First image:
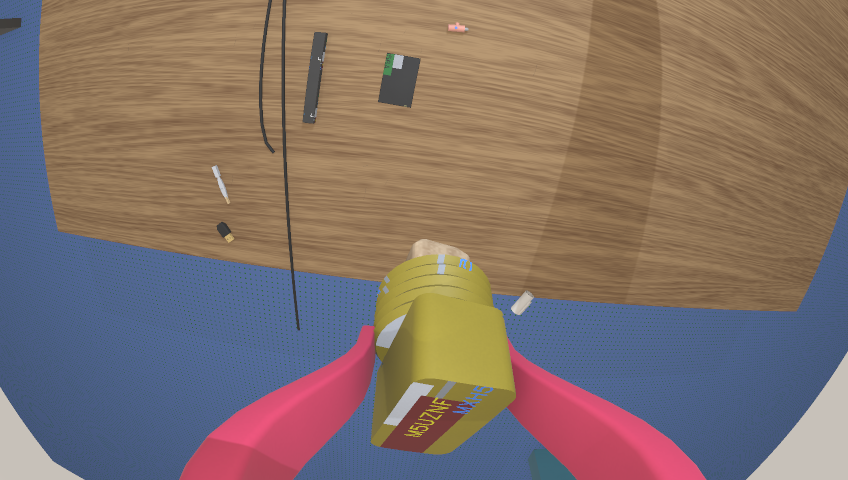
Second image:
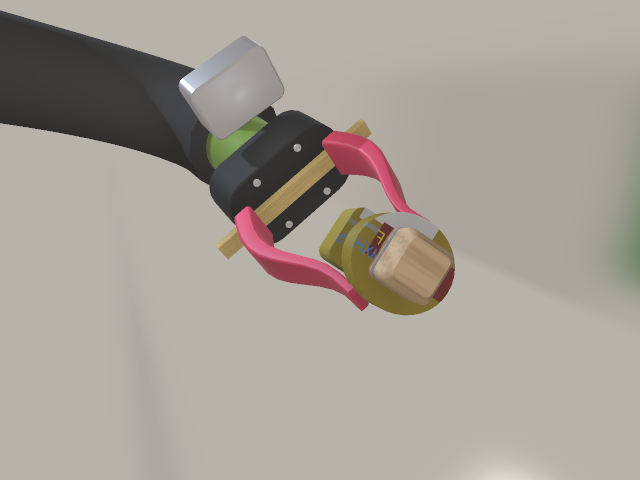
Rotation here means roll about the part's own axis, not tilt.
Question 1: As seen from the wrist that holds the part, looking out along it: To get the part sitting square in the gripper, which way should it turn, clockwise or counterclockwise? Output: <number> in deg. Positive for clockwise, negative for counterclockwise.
-16
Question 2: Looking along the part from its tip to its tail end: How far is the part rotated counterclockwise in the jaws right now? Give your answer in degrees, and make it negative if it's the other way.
16
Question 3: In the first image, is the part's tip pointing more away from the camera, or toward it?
Away
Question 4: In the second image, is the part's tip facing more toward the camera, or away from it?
Toward
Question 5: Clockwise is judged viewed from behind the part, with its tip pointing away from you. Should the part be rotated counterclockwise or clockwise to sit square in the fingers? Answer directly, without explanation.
Counterclockwise
